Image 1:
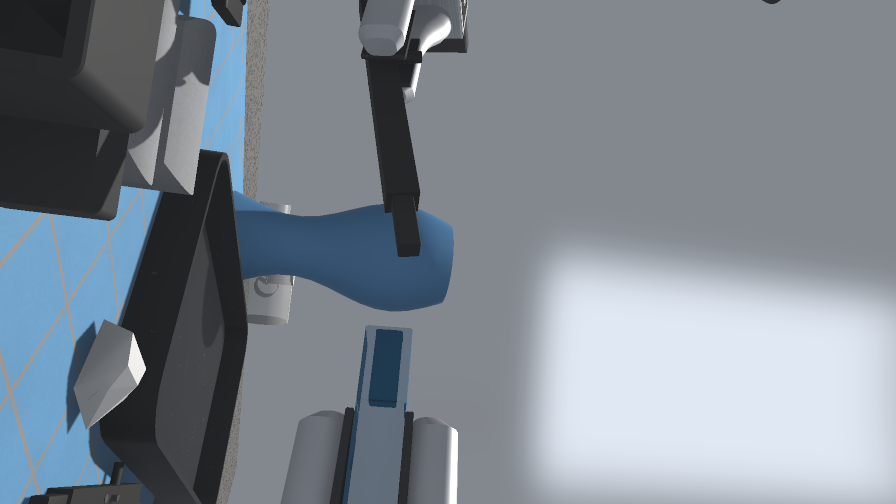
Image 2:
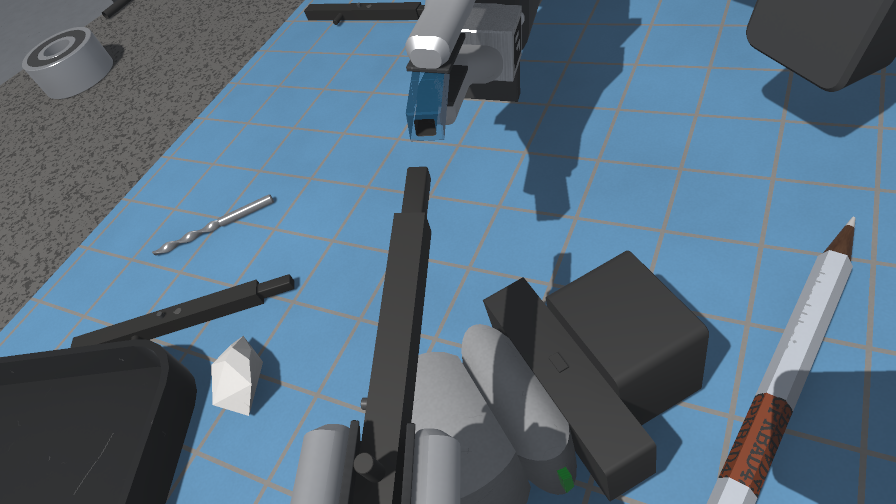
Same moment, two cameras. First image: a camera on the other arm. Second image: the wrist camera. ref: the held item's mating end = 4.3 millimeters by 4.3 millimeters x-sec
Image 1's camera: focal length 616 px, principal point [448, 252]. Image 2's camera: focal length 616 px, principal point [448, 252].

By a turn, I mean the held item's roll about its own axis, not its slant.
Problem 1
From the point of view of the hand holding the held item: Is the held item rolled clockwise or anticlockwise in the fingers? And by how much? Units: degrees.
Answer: anticlockwise, 13 deg
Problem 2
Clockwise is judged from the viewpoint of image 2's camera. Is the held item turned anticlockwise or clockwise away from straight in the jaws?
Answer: anticlockwise
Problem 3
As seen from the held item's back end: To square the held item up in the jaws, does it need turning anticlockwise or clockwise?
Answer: clockwise
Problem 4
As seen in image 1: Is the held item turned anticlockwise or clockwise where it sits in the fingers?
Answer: clockwise
